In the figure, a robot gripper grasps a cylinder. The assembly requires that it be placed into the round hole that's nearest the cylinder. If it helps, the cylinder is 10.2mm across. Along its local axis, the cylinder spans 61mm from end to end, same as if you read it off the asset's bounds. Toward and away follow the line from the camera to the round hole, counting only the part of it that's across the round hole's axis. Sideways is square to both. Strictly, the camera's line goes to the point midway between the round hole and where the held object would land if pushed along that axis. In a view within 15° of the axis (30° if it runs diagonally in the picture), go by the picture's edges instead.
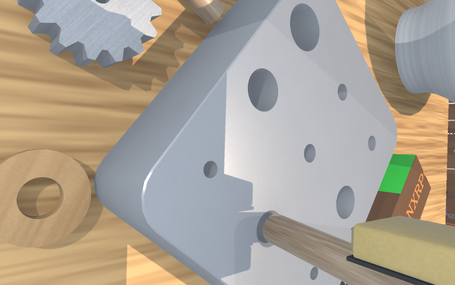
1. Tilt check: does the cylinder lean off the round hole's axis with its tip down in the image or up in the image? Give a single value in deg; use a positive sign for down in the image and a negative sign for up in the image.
-6
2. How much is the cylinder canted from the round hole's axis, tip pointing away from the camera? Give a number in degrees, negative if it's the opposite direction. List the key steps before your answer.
Tip at (274, 228)
30 mm back along its center line: (345, 260)
If it were straight, that would be at (354, 251)
The difference has a component of 6.5 px closer to the camera
At about 1.92 px/mm, that's 6.5 / 1.92 = 3.4 mm
Its back end leans asin(3.4 / 30) = 7° that way, so its tip points farther from the camera
Answer: 7
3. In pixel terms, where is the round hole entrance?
(269, 228)
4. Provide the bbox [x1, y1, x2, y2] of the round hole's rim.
[259, 213, 279, 243]
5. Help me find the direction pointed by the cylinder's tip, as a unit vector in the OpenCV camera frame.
[-0.51, -0.07, 0.86]
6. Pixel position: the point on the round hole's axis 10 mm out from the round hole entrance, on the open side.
(292, 235)
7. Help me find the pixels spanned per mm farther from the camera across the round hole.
1.9
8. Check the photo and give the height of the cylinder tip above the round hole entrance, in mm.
1.9
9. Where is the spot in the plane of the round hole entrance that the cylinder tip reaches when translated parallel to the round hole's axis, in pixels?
(270, 227)
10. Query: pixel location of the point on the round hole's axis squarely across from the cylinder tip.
(273, 229)
